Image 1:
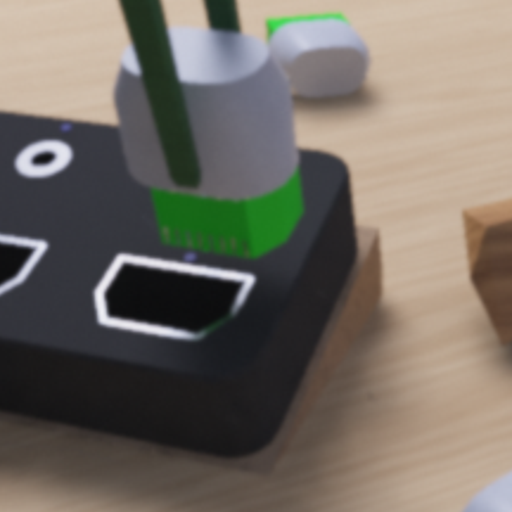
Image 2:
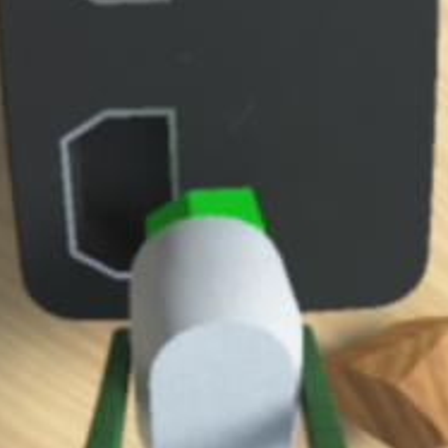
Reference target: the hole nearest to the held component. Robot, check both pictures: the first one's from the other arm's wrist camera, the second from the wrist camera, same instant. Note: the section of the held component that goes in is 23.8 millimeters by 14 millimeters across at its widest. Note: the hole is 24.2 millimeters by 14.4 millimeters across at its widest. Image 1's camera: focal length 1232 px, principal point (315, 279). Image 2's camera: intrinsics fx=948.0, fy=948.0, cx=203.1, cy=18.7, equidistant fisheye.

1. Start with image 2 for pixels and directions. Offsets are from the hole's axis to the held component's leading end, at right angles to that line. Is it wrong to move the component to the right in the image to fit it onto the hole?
Yes
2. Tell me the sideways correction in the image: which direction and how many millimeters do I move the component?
Left, 11.2 mm
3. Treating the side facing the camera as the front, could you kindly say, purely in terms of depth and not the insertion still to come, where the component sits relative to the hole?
Behind it
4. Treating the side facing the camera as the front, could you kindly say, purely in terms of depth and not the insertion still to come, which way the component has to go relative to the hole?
Toward the front
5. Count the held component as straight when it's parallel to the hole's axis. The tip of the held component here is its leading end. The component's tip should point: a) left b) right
b
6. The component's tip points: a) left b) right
a
